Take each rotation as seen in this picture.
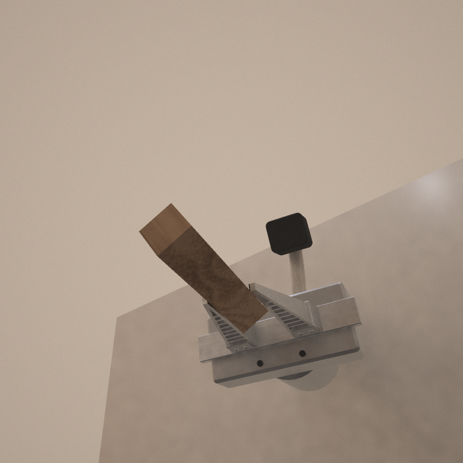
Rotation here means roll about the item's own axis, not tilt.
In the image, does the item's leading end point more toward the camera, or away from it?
toward
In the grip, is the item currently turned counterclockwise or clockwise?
counterclockwise
